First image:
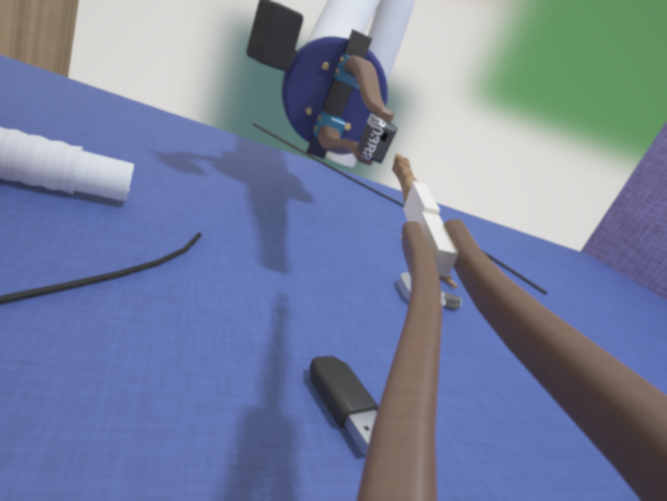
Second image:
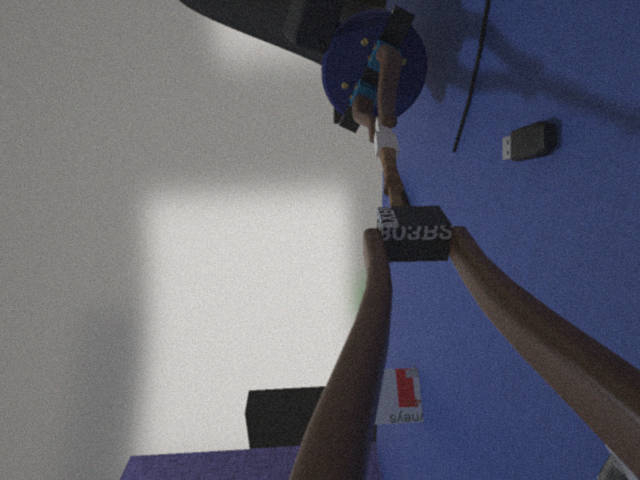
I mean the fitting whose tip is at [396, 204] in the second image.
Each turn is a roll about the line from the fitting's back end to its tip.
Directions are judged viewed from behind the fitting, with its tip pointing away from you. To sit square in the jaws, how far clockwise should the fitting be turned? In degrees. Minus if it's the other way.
-17
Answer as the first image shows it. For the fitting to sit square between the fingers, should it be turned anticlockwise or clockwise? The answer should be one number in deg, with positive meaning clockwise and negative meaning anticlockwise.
-17
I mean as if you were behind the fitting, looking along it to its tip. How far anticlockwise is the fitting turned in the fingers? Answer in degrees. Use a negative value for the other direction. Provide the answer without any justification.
-17
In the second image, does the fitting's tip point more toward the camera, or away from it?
Toward
